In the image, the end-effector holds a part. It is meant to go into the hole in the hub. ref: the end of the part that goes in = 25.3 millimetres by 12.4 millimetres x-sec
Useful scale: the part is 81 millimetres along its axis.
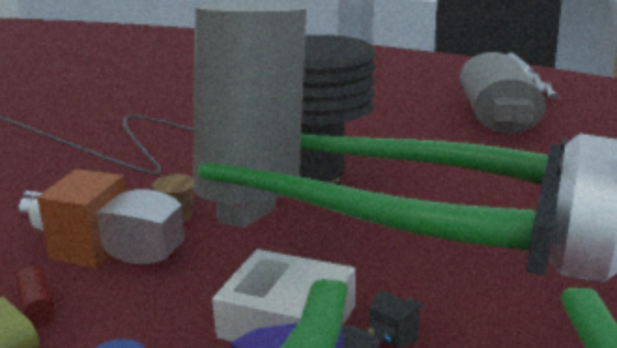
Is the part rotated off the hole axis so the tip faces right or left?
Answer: Left
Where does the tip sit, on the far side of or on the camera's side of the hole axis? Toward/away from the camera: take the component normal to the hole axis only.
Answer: Far side
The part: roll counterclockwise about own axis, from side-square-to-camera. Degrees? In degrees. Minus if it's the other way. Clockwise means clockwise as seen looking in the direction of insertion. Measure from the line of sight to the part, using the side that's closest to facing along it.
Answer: -32
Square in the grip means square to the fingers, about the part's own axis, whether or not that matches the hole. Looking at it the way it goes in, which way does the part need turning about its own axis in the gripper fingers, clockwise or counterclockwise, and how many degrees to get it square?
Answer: 7° counterclockwise
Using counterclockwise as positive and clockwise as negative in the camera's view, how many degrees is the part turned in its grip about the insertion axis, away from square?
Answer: -7°
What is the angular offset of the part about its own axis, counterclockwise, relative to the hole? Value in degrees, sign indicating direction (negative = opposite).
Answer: -6
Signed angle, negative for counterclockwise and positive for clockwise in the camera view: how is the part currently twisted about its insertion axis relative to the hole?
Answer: 6°
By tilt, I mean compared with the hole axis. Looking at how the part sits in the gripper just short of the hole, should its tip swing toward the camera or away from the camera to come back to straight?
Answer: Its tip should swing 7° away from the camera.
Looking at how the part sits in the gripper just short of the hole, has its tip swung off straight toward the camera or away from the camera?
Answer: Its tip has swung 7° toward the camera.
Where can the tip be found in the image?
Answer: [246, 215]
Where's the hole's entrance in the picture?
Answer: [262, 277]
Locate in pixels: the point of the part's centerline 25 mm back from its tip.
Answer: [247, 154]
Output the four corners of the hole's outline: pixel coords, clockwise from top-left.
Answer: [261, 258], [291, 263], [263, 298], [231, 291]
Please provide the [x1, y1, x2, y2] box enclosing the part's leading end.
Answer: [217, 204, 275, 228]
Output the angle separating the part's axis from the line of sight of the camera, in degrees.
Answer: 70
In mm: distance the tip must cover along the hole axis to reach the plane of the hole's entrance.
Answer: 20.5 mm
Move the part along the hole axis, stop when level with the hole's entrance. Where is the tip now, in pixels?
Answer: [250, 260]
